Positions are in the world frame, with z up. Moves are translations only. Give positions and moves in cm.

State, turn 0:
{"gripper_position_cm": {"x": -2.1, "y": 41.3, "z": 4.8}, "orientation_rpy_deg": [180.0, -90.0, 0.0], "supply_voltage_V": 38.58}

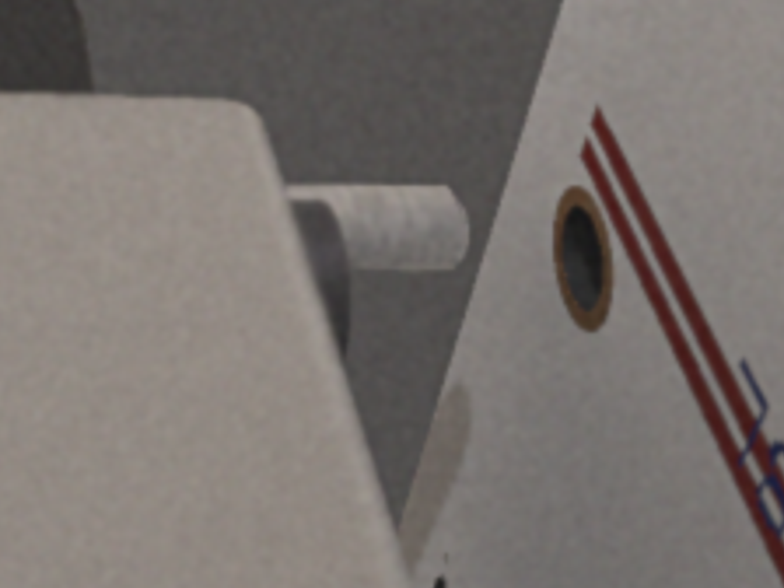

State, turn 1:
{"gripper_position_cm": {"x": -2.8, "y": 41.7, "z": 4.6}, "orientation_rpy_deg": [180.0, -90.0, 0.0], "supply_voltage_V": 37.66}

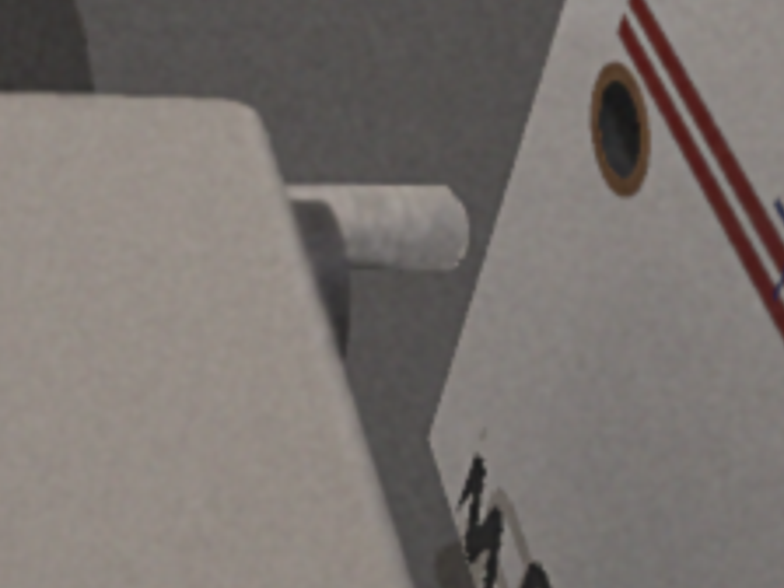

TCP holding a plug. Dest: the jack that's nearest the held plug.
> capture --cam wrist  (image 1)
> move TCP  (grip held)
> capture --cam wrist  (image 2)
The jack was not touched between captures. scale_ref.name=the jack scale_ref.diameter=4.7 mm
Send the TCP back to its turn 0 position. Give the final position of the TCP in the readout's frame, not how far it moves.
{"x": -2.1, "y": 41.3, "z": 4.8}
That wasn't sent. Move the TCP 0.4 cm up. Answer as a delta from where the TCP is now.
{"x": 0.0, "y": 0.0, "z": 0.4}
